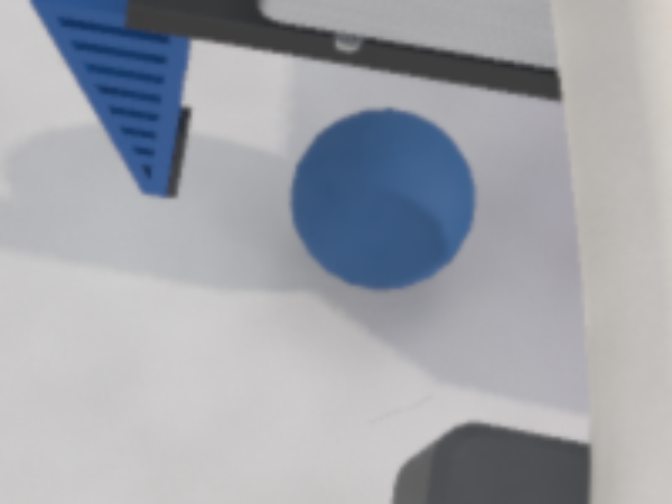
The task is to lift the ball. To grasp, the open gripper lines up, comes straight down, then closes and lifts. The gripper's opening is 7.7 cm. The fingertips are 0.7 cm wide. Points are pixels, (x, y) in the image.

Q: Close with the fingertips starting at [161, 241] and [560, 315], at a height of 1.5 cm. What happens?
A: It slips out as the fingers close.
